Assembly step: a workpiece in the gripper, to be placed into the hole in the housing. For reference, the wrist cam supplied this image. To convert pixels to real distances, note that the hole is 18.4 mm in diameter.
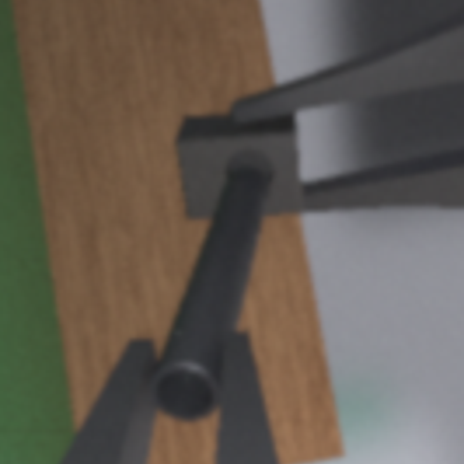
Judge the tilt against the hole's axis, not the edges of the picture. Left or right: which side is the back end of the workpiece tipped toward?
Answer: Left
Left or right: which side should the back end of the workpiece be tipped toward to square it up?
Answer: Right
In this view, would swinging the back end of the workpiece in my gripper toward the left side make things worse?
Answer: Yes
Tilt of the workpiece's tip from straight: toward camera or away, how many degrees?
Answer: Toward, 2°
